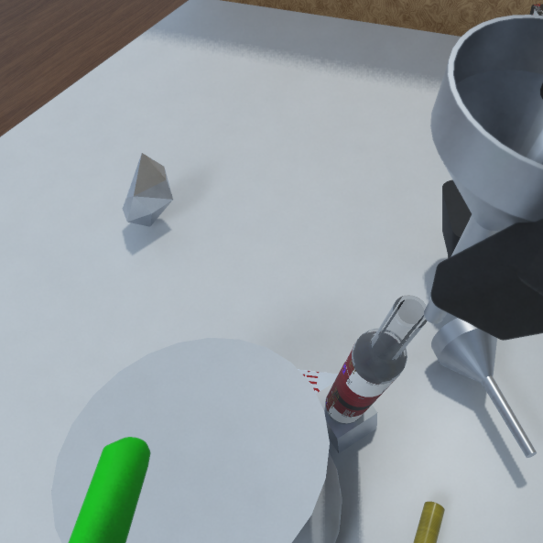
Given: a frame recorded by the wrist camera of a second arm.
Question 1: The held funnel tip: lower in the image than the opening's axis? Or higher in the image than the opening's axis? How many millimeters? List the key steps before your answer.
Leading end at (433, 314), opening at (411, 311)
Gap along the axis ≈ 10.1 mm
Pushed straight in, it lands at (423, 327)
Its miss has a component of 15.5 px toward the bottom of the picture
Scale that way ≈ 3.25 px/mm
Offset = 15.5 / 3.25 = 4.8 mm
Answer: lower, 4.8 mm
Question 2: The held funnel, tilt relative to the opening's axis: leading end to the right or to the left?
right
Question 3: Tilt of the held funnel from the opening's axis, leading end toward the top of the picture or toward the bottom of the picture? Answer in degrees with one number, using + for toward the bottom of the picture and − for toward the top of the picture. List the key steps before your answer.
Leading end at (433, 314)
50 mm back along its center line: (502, 195)
If it were straight, that would be at (515, 216)
The difference has a component of 21.2 px toward the top of the picture
At about 4.6 px/mm, that's 21.2 / 4.6 = 4.6 mm
Its tail end leans asin(4.6 / 50) = 5° that way, so its leading end points toward the bottom of the picture
Answer: 5
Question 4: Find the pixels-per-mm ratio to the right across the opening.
3.4
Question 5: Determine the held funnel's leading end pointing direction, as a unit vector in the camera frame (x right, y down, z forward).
[-0.11, 0.49, 0.87]
